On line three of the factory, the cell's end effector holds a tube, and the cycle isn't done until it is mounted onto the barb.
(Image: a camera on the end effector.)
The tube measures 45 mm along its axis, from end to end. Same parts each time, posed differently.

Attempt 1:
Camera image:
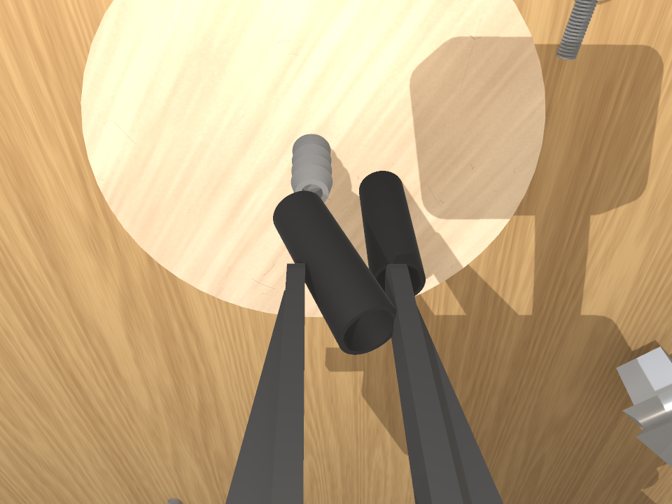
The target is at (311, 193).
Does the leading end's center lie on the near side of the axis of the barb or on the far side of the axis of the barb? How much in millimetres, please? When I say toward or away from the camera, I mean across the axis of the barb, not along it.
far side, 2.3 mm
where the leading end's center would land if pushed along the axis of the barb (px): (298, 200)

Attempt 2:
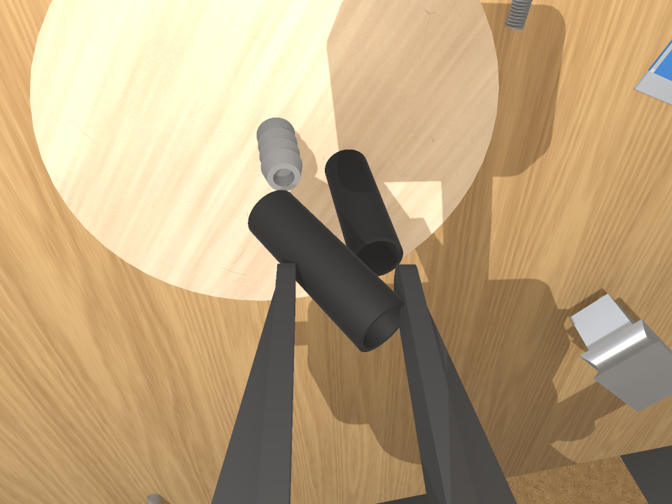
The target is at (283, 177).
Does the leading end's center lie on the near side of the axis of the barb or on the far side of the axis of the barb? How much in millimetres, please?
far side, 1.6 mm
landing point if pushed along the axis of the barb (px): (267, 185)

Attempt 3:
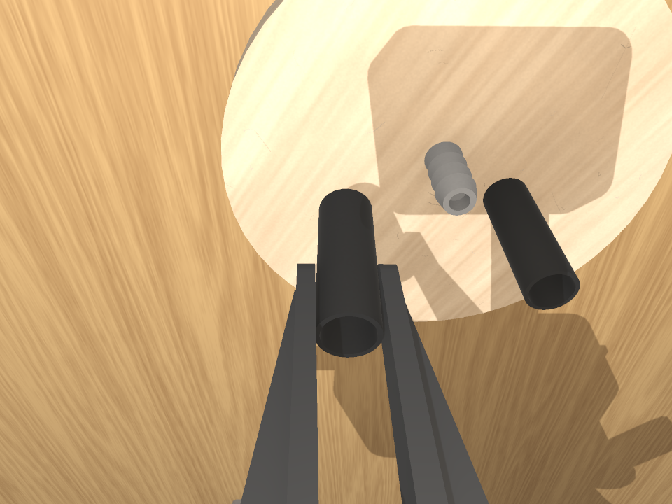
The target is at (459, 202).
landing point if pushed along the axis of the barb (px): (345, 206)

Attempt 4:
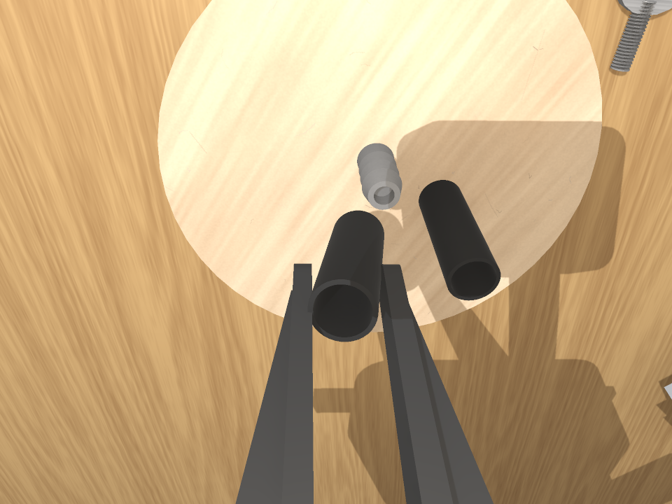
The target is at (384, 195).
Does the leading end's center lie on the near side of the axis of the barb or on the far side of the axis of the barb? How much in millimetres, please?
far side, 6.6 mm
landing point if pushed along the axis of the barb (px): (356, 221)

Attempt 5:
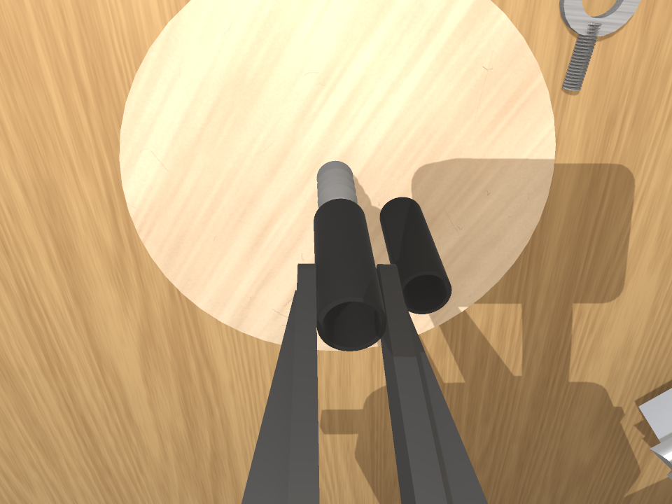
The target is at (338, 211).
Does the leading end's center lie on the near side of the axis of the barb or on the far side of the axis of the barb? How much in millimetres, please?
near side, 0.2 mm
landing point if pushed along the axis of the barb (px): (338, 210)

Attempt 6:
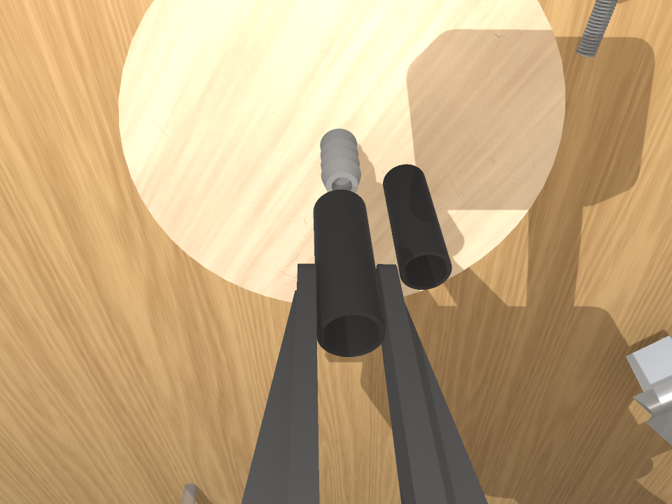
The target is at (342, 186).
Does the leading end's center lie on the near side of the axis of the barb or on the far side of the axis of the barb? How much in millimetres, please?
far side, 1.0 mm
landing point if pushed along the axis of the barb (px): (338, 189)

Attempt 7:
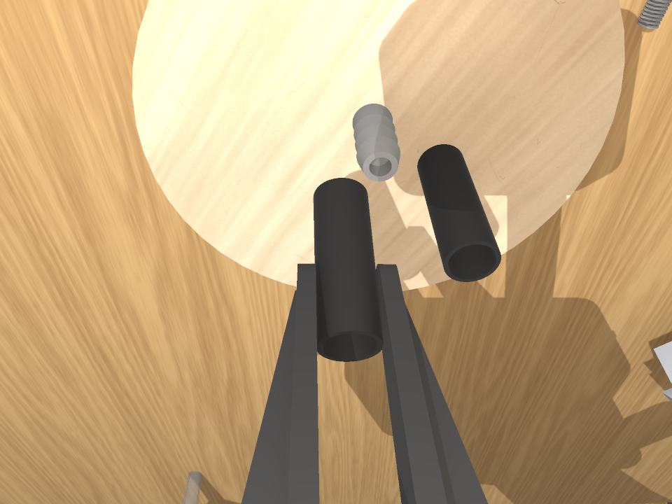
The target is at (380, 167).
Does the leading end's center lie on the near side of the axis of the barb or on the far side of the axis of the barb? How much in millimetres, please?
far side, 5.8 mm
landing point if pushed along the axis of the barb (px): (340, 190)

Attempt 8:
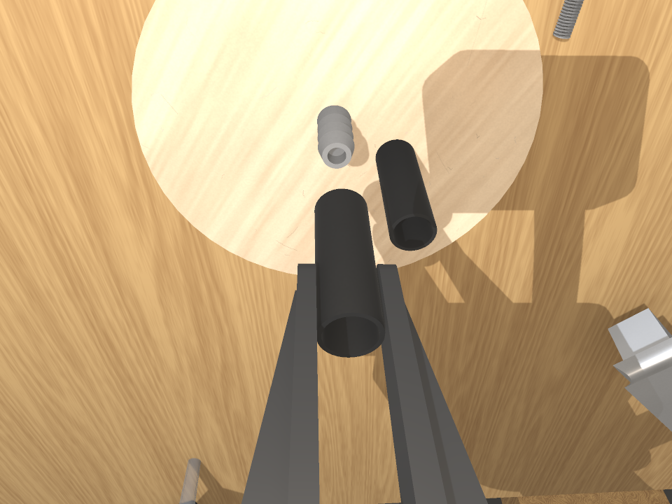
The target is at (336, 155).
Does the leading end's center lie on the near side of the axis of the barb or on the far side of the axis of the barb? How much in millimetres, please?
0.0 mm
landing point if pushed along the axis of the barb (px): (336, 155)
